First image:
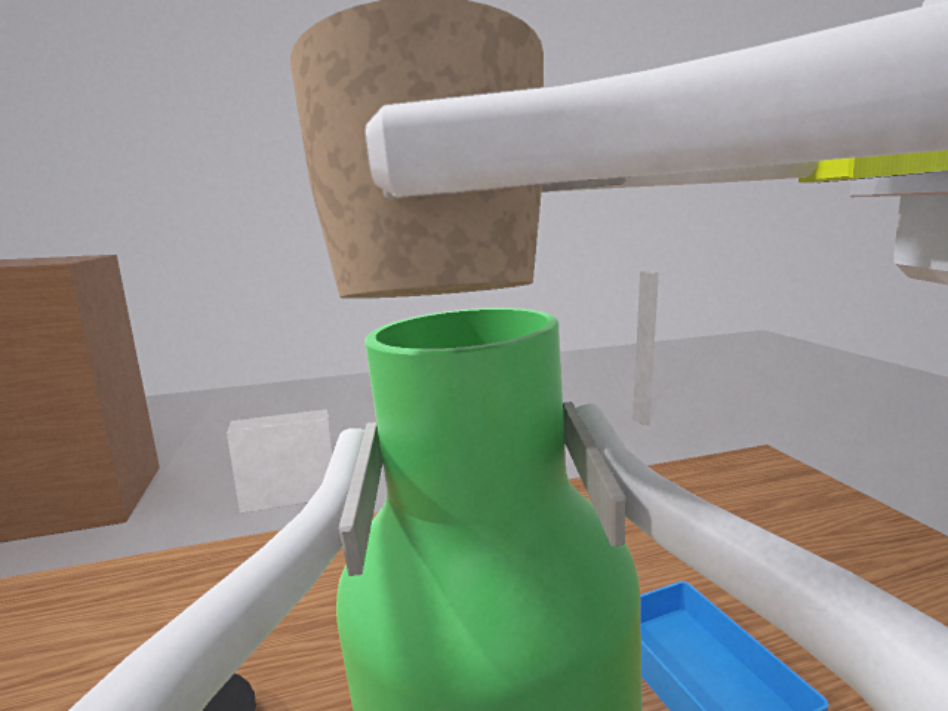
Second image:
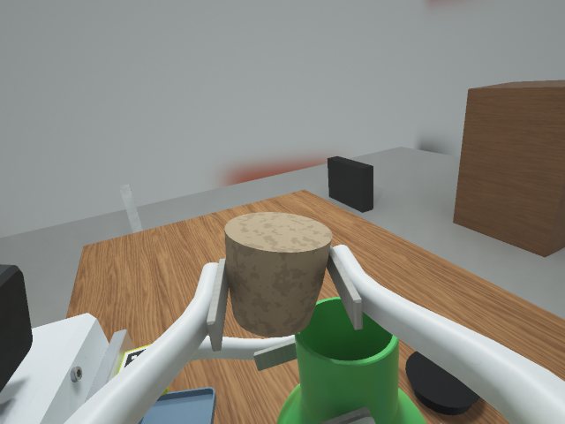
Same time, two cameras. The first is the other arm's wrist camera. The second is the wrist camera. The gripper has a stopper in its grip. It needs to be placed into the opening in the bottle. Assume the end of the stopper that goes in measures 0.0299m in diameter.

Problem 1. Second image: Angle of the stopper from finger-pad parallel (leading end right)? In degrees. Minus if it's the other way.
-10.6
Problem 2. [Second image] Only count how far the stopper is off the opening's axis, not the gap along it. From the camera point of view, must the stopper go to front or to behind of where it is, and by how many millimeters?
To behind, 2 mm
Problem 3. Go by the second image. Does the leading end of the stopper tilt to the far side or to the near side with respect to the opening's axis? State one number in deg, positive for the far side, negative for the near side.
-1.2
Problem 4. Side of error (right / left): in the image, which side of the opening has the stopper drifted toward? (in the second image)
Left
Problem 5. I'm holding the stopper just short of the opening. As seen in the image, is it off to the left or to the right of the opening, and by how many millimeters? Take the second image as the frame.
To the left, 23 mm
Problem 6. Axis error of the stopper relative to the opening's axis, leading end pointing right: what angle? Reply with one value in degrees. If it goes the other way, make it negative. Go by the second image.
-10.5
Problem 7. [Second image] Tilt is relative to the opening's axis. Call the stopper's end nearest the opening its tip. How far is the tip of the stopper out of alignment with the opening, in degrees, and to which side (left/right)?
10.5 degrees, left
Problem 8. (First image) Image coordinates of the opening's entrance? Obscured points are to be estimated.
(461, 326)
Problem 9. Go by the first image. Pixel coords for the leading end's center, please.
(437, 290)
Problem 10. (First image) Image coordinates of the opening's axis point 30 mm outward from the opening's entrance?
(444, 149)
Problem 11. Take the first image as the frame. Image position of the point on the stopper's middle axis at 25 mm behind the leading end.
(421, 96)
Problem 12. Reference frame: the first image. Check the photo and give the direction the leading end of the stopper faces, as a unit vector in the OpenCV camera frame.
[0.08, 0.99, 0.08]
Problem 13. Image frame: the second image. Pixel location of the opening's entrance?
(344, 325)
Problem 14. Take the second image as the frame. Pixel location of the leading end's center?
(272, 310)
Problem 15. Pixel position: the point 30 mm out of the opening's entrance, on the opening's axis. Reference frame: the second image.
(340, 245)
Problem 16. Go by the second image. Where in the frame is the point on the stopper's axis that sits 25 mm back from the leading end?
(278, 239)
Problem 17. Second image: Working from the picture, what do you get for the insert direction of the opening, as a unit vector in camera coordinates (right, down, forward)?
[0.11, 0.94, 0.33]
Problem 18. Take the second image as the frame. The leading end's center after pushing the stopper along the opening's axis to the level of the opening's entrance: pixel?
(275, 335)
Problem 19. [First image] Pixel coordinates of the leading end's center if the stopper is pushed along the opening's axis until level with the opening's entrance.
(445, 362)
